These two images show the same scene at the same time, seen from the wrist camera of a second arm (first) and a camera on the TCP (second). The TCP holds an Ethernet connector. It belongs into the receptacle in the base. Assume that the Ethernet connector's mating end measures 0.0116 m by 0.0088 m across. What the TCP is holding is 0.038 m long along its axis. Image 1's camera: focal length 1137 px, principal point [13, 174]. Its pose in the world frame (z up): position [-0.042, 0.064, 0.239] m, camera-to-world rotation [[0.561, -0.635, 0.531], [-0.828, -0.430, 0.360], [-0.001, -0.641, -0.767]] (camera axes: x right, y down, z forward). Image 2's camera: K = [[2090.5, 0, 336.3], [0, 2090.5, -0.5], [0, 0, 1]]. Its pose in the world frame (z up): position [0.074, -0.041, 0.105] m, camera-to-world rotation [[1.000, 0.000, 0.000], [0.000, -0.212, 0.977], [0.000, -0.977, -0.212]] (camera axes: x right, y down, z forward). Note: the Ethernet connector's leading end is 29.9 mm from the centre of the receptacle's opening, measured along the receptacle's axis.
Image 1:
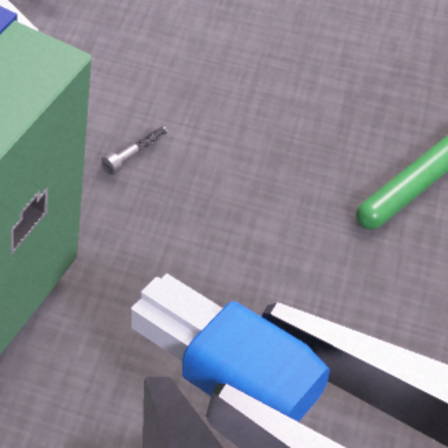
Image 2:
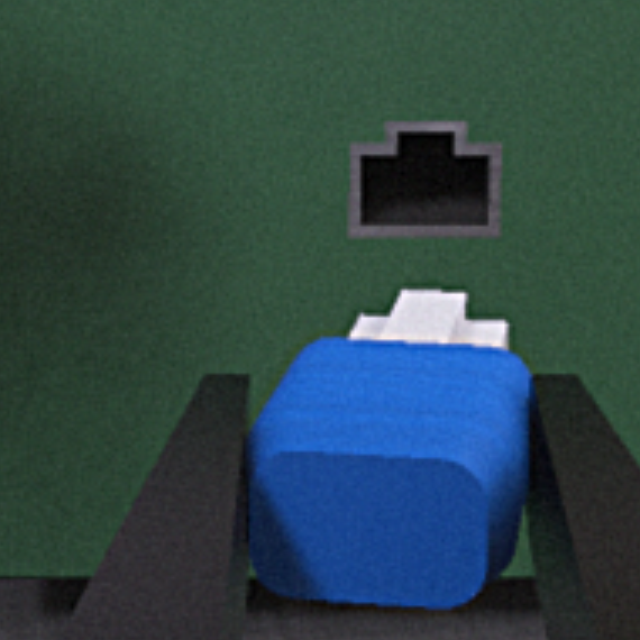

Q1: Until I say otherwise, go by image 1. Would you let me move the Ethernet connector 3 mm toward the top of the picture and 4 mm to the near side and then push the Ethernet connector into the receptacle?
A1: Not yet. Tilt the Ethernet connector's rear end 4 deg toward the top of the picture and 10 deg to the far side, pivoting on its leading end. Then make that move, and push it straight in.
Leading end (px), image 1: [148, 300]
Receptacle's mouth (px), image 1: [29, 220]
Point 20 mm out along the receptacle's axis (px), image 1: [109, 263]
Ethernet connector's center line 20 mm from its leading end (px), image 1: [228, 351]
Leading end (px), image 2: [433, 358]
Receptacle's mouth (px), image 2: [425, 190]
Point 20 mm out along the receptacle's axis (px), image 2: [435, 262]
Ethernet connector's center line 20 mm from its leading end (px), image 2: [402, 437]
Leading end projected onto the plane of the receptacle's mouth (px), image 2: [419, 237]
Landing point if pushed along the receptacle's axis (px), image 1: [27, 235]
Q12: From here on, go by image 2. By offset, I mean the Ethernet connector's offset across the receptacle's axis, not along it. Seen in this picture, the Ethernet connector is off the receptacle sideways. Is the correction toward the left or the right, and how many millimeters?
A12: Toward the right, 1 mm
